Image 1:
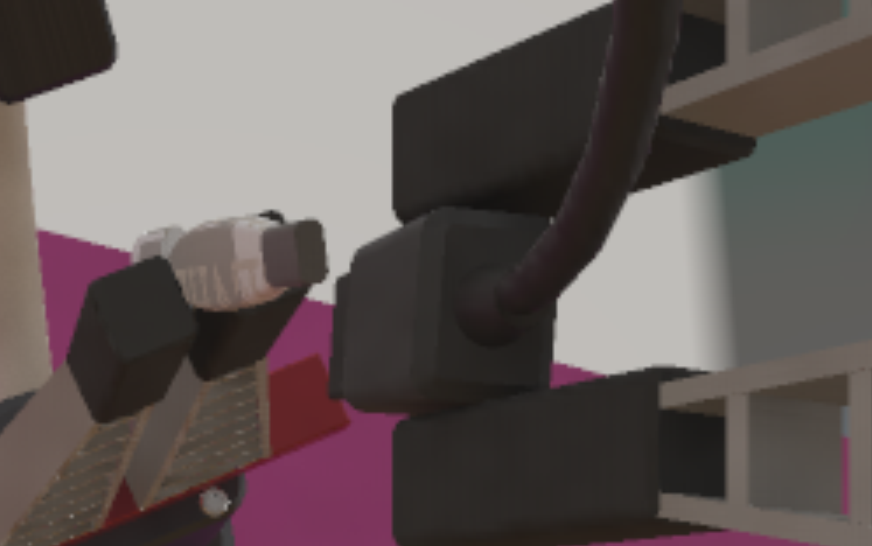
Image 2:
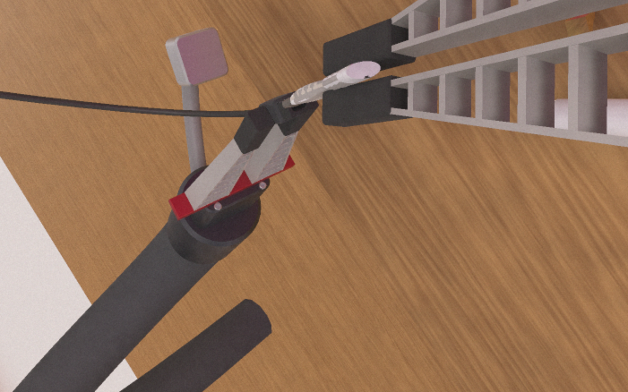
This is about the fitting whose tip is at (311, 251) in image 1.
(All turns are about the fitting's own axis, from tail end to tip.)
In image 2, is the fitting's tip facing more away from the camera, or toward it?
away

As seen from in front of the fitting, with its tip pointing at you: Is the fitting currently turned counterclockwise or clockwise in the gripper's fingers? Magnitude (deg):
clockwise, 12°

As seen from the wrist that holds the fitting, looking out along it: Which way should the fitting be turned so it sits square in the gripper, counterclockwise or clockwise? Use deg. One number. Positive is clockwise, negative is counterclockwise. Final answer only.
12

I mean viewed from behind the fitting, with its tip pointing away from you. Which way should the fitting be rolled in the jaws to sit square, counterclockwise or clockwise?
clockwise

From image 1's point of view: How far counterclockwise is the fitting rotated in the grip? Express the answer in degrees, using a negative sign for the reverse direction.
-12

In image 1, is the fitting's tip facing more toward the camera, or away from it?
toward
